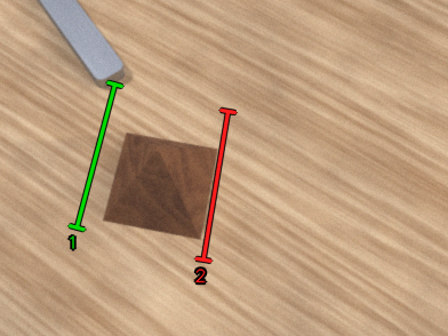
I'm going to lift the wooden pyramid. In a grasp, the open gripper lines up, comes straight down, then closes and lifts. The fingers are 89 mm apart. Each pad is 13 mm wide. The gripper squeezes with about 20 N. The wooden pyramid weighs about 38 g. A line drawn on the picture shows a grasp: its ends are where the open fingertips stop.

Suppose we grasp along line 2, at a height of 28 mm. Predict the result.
The fingers miss it, and close on air.
